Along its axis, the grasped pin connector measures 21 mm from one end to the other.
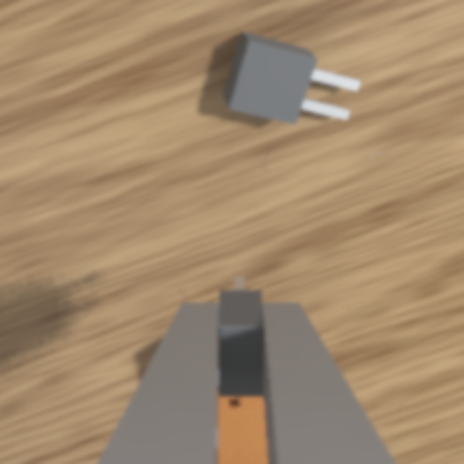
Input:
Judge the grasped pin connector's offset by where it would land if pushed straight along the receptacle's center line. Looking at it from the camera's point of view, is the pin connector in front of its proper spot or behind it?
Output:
front
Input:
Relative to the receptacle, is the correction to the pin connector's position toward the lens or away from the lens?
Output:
Away from the lens
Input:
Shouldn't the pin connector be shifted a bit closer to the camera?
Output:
No
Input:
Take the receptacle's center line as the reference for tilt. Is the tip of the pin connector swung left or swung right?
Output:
It's swung right.
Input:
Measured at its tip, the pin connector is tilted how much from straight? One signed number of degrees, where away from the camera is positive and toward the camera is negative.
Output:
+7.6°
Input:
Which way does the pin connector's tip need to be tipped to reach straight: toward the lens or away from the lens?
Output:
Toward the lens, by 7.6°.
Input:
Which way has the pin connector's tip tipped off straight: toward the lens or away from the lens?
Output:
Away from the lens, by 7.6°.
